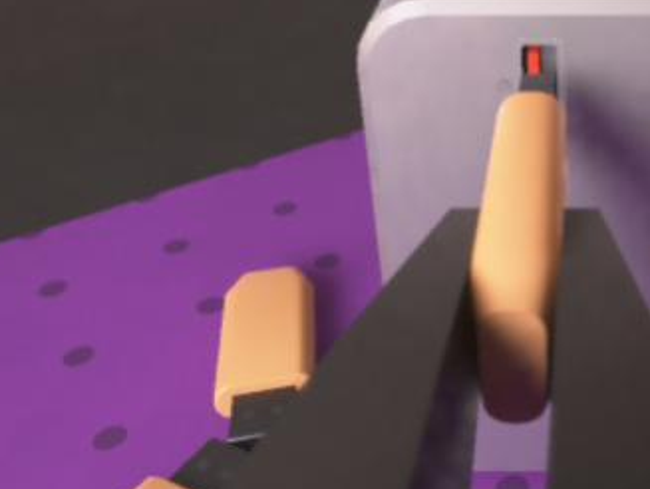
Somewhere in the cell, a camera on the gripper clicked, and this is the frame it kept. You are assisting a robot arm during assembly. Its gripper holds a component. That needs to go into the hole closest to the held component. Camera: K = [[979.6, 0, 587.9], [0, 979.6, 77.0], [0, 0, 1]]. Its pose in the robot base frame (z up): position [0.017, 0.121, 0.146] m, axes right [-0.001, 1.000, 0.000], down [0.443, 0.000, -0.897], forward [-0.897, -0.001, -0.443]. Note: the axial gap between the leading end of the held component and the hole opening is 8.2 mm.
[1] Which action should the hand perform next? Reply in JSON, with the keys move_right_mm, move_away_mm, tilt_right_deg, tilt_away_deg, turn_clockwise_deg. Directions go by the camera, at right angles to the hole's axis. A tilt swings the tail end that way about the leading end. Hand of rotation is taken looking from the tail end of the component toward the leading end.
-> {"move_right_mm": -0.1, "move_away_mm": 0.1, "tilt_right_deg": 0, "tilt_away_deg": 0, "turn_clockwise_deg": 0}
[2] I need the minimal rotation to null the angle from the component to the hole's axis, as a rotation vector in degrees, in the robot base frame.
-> [0, 0, 0]
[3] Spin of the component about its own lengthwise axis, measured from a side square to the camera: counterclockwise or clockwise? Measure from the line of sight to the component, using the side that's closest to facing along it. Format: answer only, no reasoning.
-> Counterclockwise
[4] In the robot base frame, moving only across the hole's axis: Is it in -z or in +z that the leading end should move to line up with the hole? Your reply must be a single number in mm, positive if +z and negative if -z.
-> 0
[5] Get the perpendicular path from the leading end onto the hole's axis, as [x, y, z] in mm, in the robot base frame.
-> [0.0, -0.1, 0.0]
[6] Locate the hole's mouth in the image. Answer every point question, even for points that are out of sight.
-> x=539, y=84
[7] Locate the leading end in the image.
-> x=538, y=111
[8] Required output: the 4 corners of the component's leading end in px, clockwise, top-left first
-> x=520, y=72, x=553, y=72, x=555, y=149, x=522, y=149
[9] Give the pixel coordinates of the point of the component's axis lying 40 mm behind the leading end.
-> x=519, y=300
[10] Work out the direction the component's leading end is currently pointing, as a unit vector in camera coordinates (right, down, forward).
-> [0.00, -0.44, 0.90]
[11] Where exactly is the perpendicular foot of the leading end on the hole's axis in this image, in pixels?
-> x=537, y=111
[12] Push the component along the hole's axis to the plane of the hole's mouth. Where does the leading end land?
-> x=540, y=84
